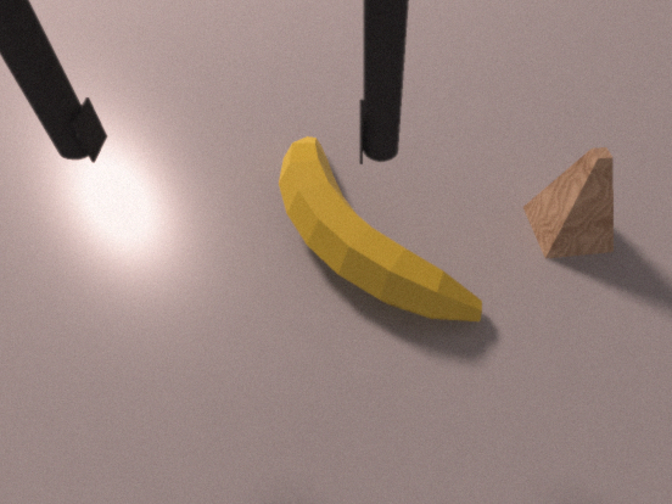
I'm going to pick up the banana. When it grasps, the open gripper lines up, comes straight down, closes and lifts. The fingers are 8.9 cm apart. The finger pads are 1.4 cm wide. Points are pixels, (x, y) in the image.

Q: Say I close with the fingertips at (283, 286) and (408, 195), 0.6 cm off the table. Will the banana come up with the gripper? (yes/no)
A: yes
